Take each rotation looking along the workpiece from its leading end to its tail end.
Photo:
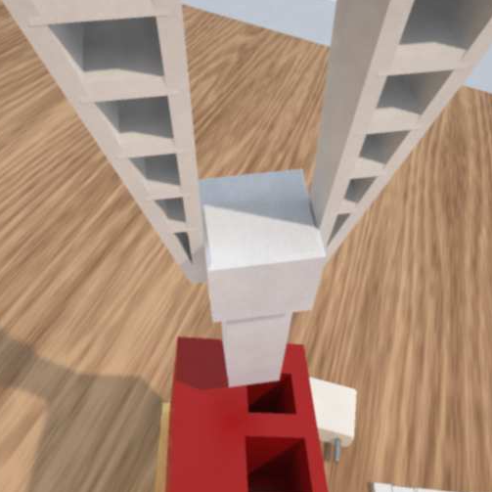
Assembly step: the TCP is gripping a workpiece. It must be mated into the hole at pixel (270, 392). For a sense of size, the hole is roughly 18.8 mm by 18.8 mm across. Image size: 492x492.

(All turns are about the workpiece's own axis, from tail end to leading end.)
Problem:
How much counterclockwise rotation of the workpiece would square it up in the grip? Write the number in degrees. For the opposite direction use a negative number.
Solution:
0.0
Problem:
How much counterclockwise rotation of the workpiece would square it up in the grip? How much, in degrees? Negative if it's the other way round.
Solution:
0.0
